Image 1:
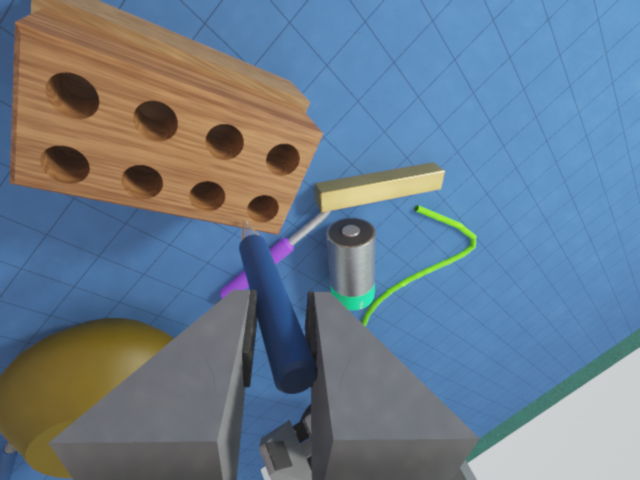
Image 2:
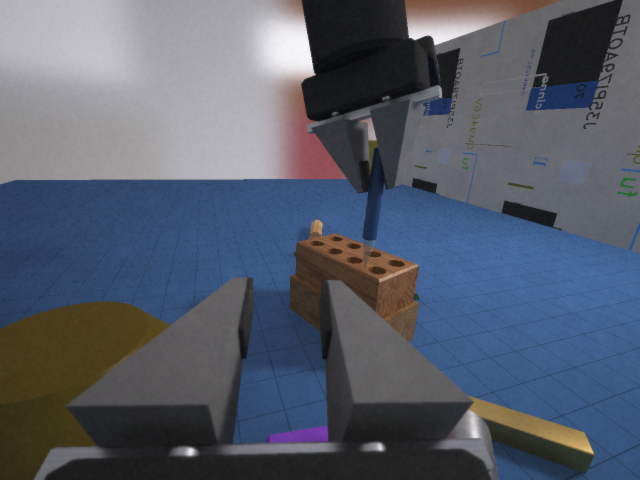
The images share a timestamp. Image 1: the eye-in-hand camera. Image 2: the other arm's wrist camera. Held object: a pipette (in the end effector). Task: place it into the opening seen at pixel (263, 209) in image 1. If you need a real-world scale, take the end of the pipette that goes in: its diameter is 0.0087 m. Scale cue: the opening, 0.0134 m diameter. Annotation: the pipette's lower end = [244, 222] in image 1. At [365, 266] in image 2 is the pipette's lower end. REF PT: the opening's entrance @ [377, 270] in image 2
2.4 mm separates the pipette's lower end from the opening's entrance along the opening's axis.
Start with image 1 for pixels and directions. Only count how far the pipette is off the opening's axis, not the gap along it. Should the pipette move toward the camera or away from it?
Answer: toward
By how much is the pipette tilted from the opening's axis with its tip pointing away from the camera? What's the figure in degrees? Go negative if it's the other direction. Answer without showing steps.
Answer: 8
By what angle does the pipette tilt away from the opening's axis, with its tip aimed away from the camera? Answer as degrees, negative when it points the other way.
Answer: 8
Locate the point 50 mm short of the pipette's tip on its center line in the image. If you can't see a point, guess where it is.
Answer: [268, 293]
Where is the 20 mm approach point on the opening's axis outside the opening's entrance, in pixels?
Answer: [273, 237]
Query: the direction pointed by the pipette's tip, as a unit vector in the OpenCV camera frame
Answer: [-0.31, -0.47, 0.83]
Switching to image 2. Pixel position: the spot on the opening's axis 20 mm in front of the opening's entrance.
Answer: [380, 244]
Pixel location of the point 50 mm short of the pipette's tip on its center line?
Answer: [374, 197]
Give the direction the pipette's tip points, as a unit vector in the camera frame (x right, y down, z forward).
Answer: [-0.11, 0.97, 0.20]
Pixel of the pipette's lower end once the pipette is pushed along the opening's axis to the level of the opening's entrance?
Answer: [364, 269]
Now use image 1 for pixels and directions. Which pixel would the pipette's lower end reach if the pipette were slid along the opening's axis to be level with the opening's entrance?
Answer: [243, 218]
